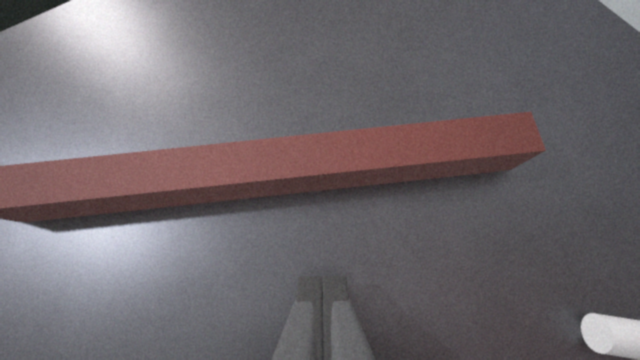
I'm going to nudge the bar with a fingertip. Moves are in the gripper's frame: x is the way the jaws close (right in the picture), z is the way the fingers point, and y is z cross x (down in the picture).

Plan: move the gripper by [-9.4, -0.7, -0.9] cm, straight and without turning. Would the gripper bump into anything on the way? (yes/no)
no

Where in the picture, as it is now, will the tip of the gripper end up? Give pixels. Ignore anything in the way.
[97, 285]

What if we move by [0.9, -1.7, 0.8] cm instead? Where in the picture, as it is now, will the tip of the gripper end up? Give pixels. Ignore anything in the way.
[341, 239]
